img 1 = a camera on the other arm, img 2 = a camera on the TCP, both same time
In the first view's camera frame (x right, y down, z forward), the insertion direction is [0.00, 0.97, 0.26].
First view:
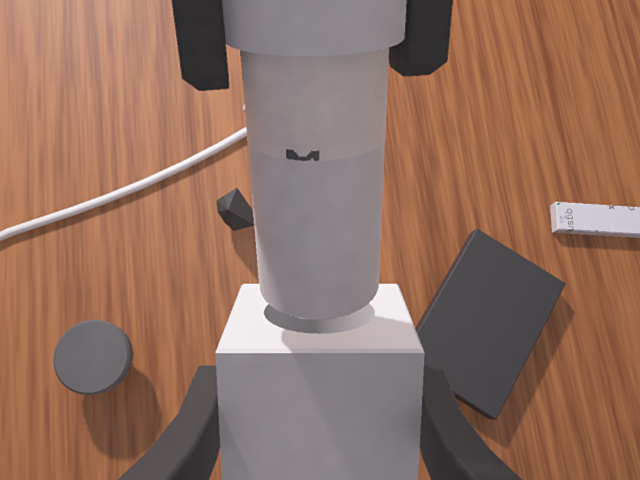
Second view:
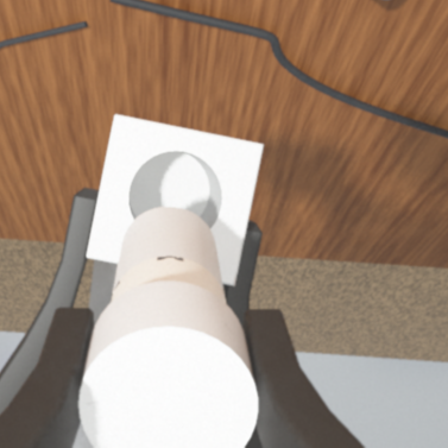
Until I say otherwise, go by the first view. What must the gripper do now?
Tilt the gripped sample tube's tail end 14° farther from the camera, pivoting on its tip. Move the gripped sample tube 11 mm farther from the camera. Then guide it straight in.
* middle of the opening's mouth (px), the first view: (319, 310)
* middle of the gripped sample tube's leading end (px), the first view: (319, 287)
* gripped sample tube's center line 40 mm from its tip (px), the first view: (314, 50)
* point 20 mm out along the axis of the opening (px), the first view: (319, 210)
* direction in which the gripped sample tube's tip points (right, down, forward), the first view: [0.02, 0.87, 0.49]
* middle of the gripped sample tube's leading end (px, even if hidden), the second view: (168, 249)
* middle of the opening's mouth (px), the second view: (175, 197)
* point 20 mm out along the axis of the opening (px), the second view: (183, 205)
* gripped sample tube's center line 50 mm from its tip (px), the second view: (168, 381)
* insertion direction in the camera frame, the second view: [-0.05, -0.03, 1.00]
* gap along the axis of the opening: 9 mm
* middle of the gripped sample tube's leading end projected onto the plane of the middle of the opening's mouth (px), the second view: (166, 244)
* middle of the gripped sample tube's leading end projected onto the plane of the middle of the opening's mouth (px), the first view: (319, 333)
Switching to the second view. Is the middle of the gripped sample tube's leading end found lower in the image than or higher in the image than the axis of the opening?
lower
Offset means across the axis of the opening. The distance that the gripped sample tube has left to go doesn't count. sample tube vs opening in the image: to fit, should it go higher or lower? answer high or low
high
